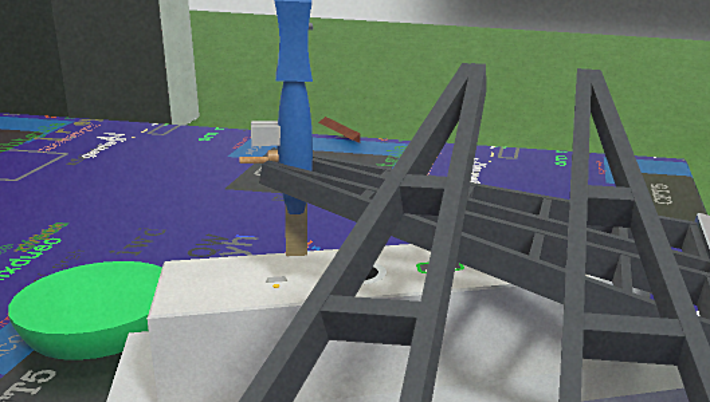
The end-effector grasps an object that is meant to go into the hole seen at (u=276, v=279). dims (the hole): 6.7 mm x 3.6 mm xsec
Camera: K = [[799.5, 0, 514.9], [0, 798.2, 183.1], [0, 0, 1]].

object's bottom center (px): x=296, y=253
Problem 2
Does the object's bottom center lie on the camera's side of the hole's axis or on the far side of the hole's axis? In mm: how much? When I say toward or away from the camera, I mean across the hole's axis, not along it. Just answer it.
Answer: 7.5 mm to the camera's side
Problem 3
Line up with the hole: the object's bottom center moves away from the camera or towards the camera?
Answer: away
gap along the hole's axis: 11.5 mm
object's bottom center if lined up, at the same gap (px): x=274, y=244
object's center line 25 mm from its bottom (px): x=295, y=172
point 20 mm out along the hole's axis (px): x=272, y=218
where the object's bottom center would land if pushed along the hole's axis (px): x=298, y=289
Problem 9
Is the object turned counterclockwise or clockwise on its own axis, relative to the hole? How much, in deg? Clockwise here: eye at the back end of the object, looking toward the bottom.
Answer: Can't tell exactly from this view: somewhere between 3 degrees clockwise and 26 degrees counterclockwise. A closer look or another angle would help.
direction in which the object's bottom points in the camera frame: [-0.08, 0.94, 0.34]
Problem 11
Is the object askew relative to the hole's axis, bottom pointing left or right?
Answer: left
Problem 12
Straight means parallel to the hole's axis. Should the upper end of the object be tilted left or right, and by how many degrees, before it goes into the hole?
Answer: Left, 2 degrees
